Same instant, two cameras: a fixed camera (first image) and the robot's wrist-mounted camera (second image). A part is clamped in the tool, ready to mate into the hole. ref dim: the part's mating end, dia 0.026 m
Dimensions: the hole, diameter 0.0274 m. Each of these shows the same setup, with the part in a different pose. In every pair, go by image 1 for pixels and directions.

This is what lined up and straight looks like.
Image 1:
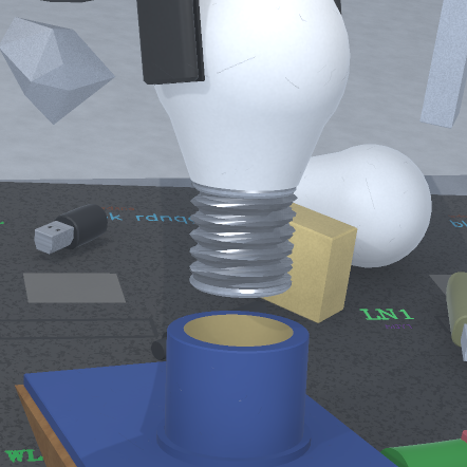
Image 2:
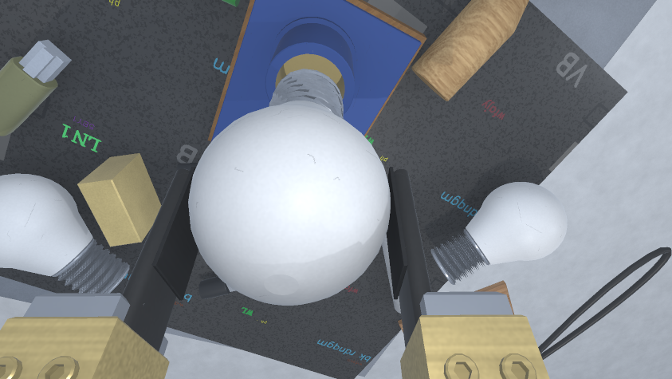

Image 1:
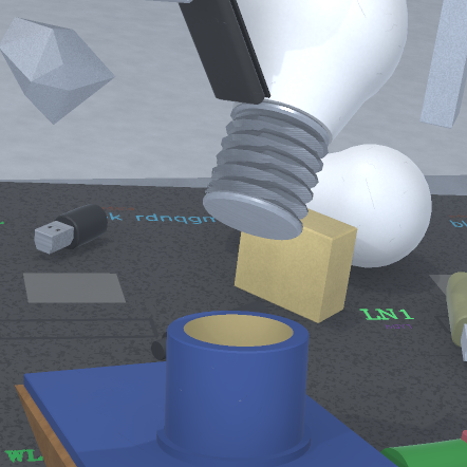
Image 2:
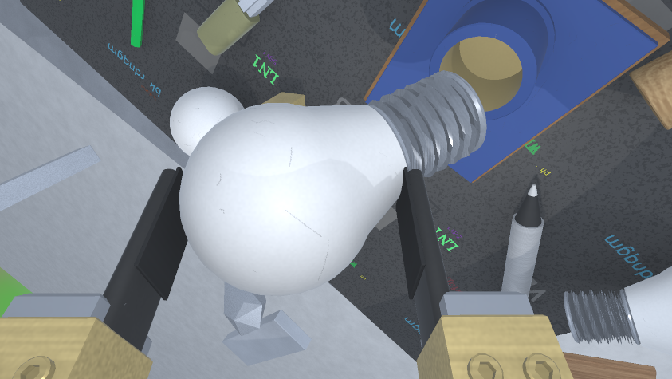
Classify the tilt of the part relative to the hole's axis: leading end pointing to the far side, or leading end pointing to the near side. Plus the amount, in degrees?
near side, 29 degrees
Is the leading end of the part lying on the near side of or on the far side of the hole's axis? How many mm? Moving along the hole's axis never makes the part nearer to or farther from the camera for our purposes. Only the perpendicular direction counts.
near side, 1.6 mm
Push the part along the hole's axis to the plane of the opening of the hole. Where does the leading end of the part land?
[246, 332]
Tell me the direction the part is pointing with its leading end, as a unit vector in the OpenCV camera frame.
[-0.28, 0.93, -0.25]

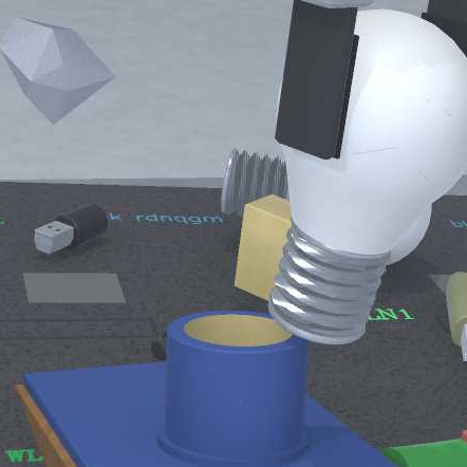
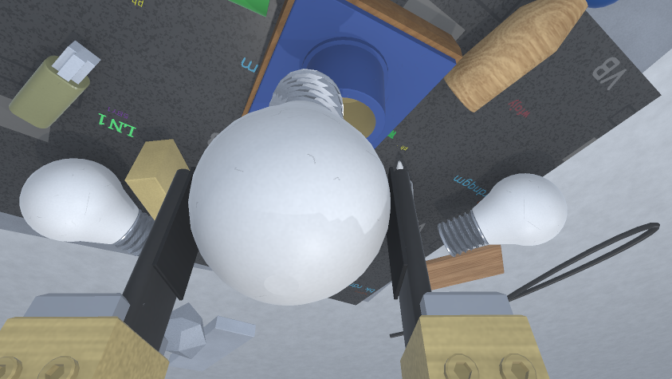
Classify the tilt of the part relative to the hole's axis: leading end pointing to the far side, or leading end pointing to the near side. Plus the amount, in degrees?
far side, 13 degrees
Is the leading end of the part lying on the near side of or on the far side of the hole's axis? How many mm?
far side, 0.8 mm
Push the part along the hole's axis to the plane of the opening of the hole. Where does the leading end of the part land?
[314, 332]
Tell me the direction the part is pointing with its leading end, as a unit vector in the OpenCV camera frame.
[-0.27, 0.84, 0.46]

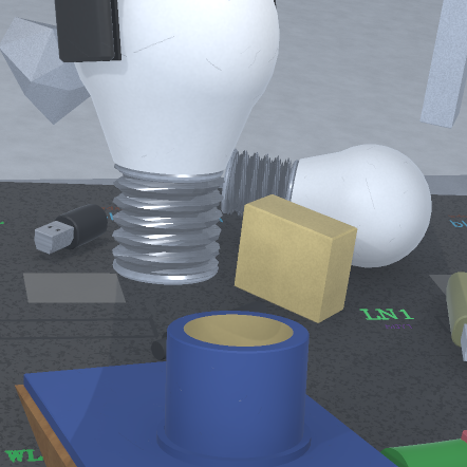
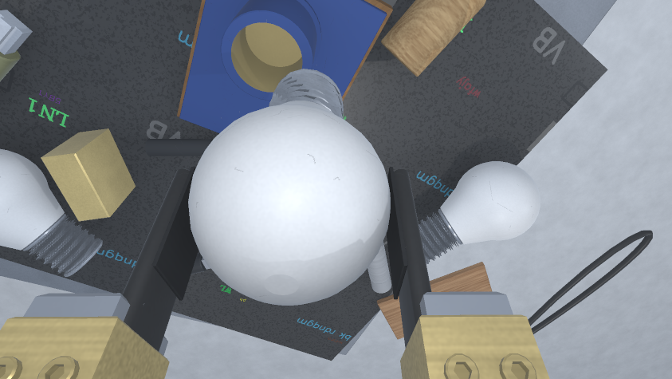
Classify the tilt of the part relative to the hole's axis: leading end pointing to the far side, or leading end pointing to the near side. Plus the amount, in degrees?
far side, 2 degrees
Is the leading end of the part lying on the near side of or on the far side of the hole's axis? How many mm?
near side, 5.6 mm
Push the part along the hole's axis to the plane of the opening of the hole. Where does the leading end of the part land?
[164, 334]
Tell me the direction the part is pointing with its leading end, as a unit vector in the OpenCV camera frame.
[-0.09, 0.95, 0.30]
